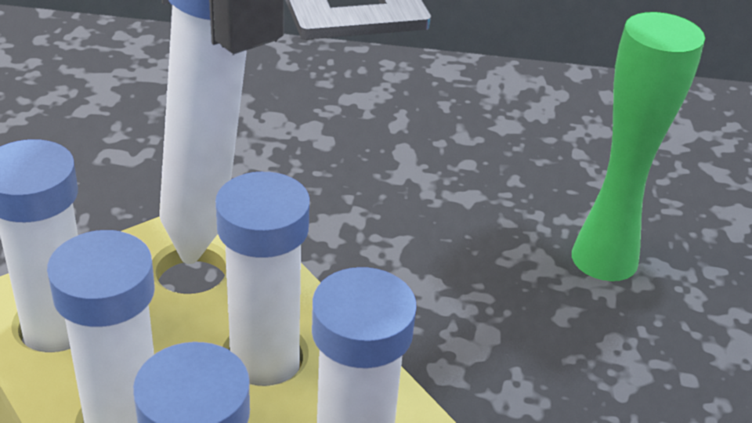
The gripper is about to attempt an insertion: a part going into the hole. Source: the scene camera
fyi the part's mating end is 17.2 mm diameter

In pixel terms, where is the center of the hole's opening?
(190, 266)
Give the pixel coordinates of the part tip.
(189, 258)
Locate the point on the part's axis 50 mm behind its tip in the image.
(203, 109)
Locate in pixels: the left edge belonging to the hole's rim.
(155, 269)
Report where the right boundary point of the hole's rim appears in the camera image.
(226, 263)
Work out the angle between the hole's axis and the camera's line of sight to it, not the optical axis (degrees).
48°
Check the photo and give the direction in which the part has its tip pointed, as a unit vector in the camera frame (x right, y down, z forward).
[-0.18, 0.74, 0.64]
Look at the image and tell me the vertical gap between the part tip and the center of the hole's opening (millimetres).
3.9 mm
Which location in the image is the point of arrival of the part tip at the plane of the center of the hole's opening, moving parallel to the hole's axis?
(190, 268)
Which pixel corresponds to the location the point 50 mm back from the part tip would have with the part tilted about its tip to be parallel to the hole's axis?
(177, 103)
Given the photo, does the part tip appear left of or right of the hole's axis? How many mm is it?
left, 0.2 mm
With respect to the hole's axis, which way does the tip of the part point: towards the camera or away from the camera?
away
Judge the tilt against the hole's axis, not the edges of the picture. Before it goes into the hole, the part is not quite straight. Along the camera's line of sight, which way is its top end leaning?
Toward the camera
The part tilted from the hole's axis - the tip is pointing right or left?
left
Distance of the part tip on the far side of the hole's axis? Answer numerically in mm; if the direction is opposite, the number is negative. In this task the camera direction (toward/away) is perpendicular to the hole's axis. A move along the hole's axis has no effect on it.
-1.1
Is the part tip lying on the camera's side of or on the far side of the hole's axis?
camera's side
